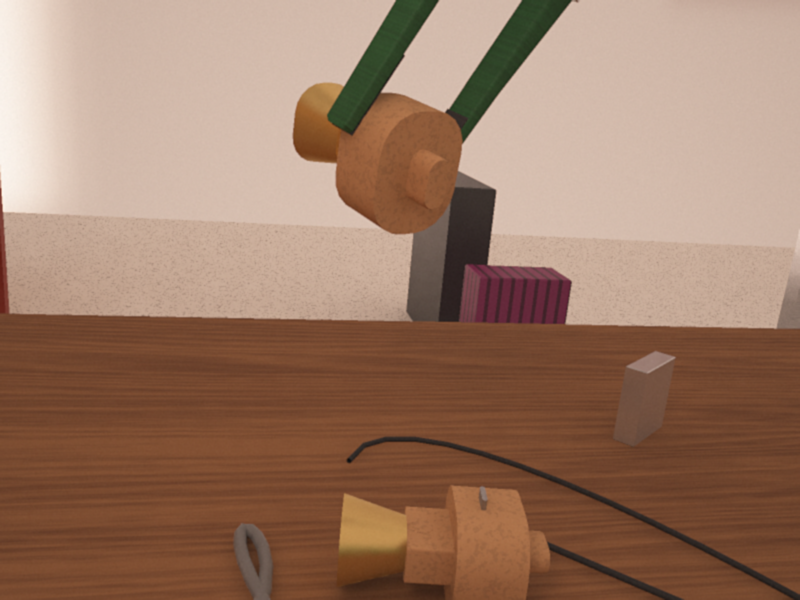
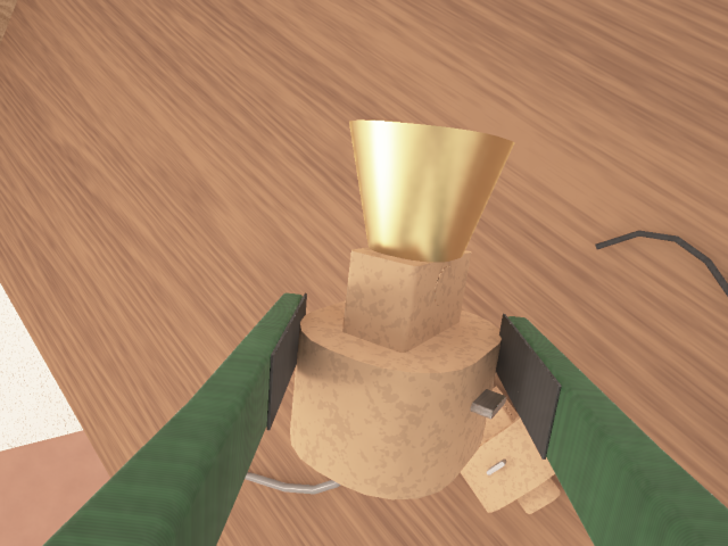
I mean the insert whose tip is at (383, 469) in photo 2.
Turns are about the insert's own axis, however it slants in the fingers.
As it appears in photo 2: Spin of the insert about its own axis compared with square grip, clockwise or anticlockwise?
Clockwise
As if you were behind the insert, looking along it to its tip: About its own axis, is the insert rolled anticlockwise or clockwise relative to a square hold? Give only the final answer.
Clockwise
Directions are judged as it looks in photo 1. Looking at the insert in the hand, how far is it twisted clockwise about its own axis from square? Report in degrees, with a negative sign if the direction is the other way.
-31.6
